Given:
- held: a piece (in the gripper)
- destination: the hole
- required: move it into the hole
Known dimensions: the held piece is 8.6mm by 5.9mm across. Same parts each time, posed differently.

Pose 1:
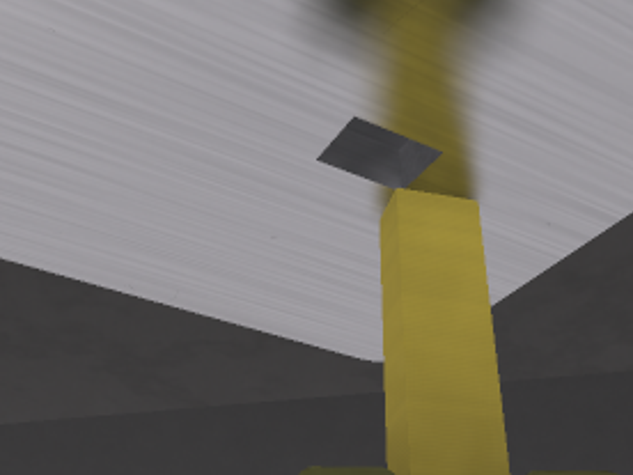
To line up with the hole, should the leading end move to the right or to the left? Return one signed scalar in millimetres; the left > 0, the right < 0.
4.5
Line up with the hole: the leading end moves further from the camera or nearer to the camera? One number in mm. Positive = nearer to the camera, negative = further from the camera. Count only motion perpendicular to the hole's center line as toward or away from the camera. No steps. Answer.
9.0
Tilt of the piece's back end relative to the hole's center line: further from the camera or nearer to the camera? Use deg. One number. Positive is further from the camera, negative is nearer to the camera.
0
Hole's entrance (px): (379, 156)

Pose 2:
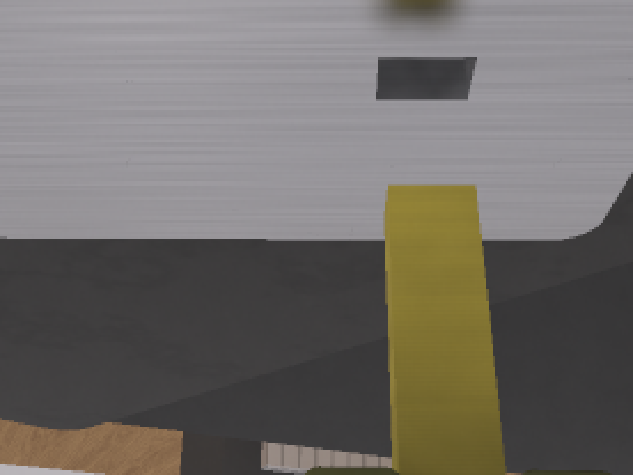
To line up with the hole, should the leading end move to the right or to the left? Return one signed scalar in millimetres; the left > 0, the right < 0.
-0.2
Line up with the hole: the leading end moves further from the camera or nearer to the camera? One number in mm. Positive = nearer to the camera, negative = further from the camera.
3.4
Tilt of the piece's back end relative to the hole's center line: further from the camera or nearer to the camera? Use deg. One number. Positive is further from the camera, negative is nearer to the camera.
-4
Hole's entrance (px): (424, 79)

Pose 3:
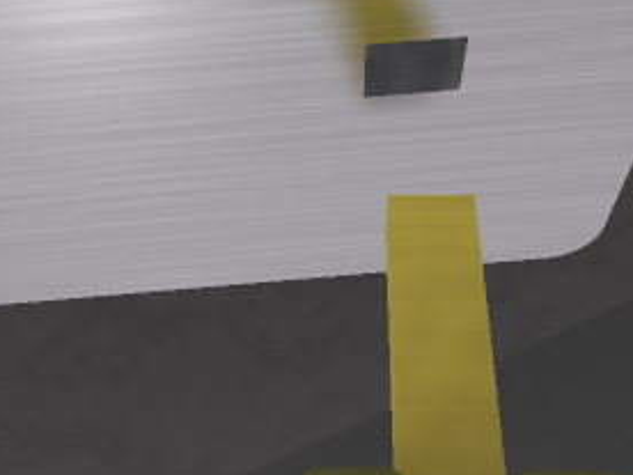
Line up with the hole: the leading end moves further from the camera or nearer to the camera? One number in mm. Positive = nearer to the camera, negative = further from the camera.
11.1
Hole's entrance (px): (414, 68)

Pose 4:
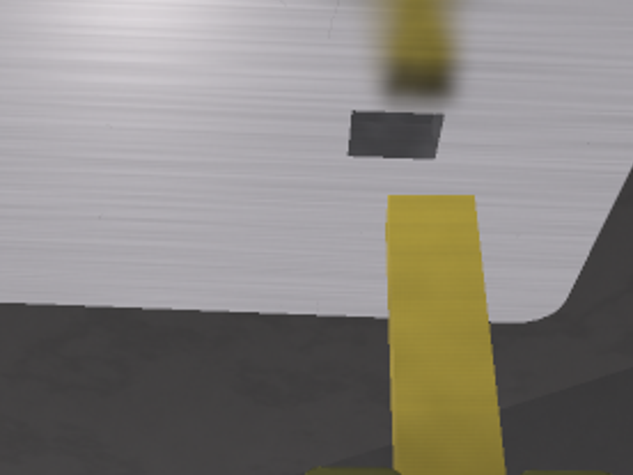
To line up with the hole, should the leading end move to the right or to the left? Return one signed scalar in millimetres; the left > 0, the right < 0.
3.1
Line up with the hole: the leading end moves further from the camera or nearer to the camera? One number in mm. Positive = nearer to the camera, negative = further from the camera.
1.6
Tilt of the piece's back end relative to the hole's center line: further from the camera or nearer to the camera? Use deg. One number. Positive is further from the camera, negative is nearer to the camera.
3
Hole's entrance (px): (394, 135)

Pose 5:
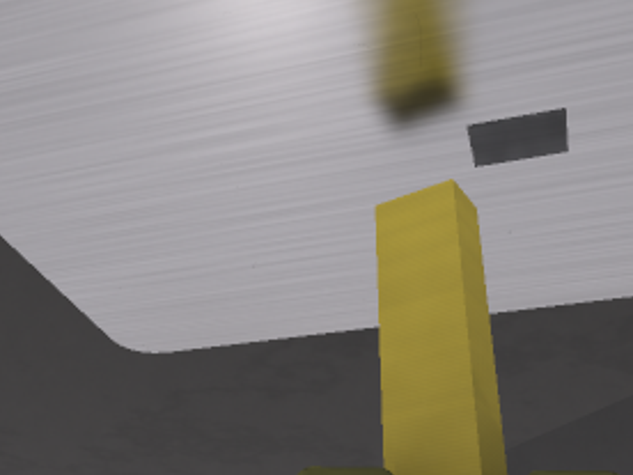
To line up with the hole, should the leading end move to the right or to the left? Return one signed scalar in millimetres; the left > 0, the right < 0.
-10.1
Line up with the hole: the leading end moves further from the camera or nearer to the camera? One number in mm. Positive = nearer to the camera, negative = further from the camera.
0.2
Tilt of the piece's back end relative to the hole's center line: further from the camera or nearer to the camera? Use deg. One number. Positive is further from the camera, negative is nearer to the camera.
1
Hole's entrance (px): (518, 138)

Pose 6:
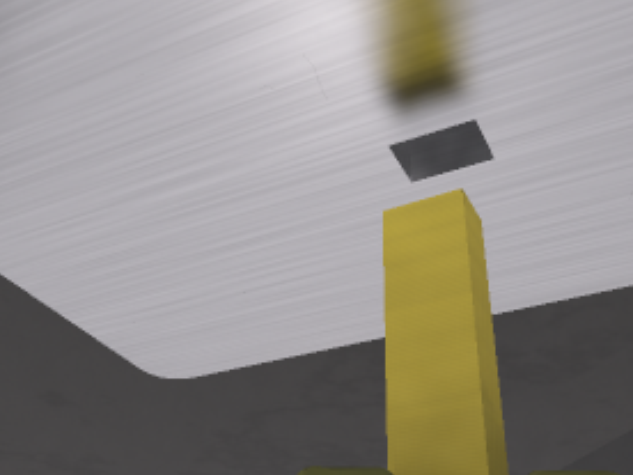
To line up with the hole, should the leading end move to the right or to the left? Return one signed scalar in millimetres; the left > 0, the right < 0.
-1.6
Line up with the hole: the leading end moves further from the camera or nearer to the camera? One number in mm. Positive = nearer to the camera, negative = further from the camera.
-0.7
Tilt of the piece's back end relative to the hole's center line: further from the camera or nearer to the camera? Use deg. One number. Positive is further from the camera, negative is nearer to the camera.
-1
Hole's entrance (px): (441, 152)
